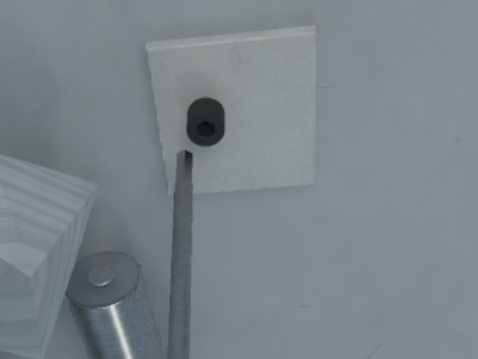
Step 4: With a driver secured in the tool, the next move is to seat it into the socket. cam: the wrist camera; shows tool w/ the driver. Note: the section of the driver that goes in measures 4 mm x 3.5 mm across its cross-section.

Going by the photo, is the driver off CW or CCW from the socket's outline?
It's off 8° CW.

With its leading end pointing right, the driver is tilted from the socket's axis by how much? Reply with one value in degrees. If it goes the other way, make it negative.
0

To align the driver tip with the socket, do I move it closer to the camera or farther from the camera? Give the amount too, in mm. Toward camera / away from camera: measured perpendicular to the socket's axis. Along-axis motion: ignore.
Closer, 4.4 mm

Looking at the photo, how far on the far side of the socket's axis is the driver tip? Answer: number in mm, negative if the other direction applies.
4.4

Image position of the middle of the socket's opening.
[205, 130]

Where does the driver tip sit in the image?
[184, 156]

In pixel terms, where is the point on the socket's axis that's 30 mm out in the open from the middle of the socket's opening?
[204, 221]

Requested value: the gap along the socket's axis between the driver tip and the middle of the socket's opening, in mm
3.5 mm

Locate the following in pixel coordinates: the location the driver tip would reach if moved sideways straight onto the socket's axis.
[205, 139]

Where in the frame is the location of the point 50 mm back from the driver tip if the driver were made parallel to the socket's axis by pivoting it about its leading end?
[178, 322]

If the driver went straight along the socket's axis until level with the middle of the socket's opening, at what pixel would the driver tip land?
[185, 147]
